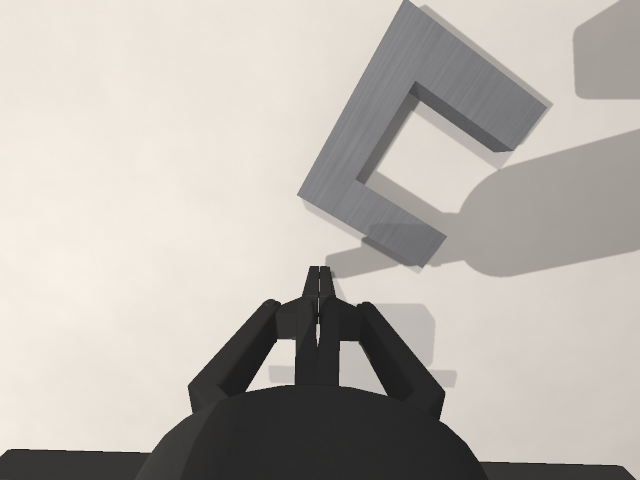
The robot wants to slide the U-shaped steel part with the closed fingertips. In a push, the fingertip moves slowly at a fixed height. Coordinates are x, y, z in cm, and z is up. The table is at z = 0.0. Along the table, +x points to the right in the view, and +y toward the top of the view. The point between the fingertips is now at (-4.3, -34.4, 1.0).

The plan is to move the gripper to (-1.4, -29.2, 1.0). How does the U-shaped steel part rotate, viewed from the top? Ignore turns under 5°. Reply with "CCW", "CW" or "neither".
neither

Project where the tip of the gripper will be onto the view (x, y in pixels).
(371, 192)
